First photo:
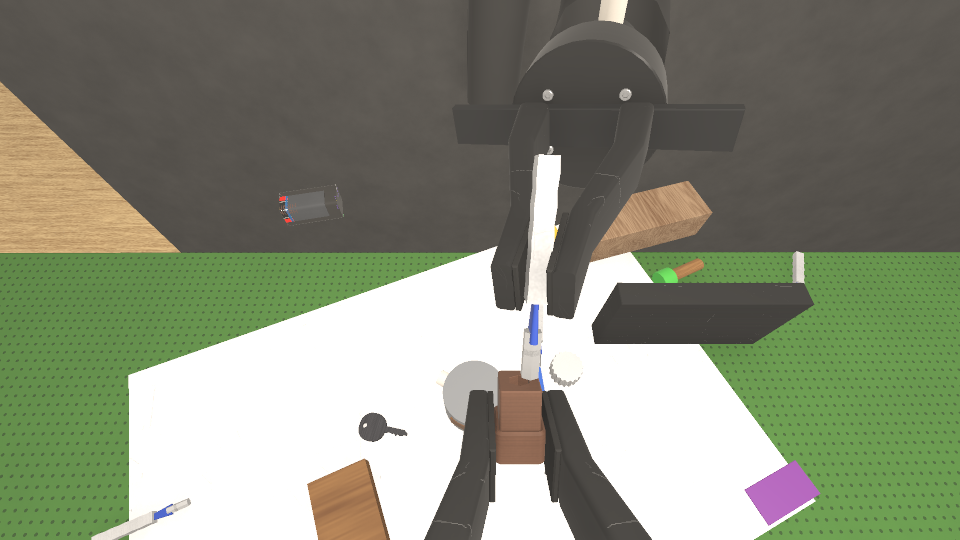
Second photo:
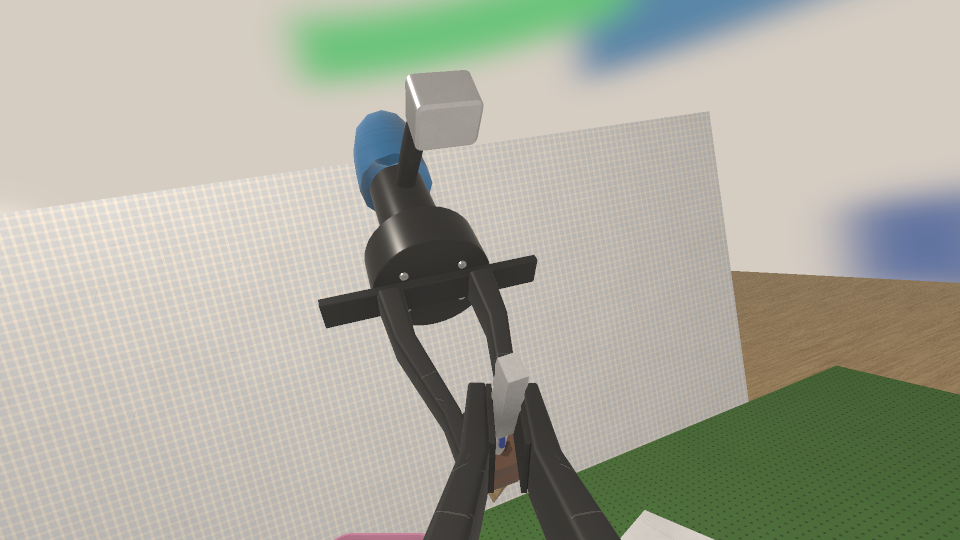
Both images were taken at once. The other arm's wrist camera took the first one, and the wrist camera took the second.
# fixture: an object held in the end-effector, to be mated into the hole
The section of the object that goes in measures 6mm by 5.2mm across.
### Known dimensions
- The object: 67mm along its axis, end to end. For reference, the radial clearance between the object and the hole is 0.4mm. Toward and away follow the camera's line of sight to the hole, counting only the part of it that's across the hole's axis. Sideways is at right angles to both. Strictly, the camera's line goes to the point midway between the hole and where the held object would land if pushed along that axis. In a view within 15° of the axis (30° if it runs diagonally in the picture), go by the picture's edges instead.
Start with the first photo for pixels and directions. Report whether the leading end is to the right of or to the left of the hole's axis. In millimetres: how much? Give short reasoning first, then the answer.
Leading end at (529, 376), hole at (519, 380)
Gap along the axis ≈ 1.7 mm
Pushed straight in, it lands at (529, 381)
Its miss has a component of 10.0 px to the right
Scale that way ≈ 3.2 px/mm
Offset = 10.0 / 3.2 = 3.1 mm
=> right, 3.1 mm

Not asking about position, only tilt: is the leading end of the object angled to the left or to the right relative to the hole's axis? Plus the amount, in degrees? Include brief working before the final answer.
Leading end at (529, 376)
50 mm back along its center line: (542, 216)
If it were straight, that would be at (533, 216)
The difference has a component of 8.4 px to the right
At about 3.53 px/mm, that's 8.4 / 3.53 = 2.4 mm
Its rear end leans asin(2.4 / 50) = 3° that way, so its leading end points to the left
=> left, 3°

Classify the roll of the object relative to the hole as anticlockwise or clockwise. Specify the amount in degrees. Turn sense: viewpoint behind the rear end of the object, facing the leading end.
anticlockwise, 1°
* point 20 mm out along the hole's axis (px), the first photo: (520, 320)
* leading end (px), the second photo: (496, 447)
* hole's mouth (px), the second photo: (504, 448)
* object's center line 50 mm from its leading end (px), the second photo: (507, 393)
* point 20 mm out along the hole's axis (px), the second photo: (511, 429)
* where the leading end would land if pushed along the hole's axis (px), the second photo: (496, 449)
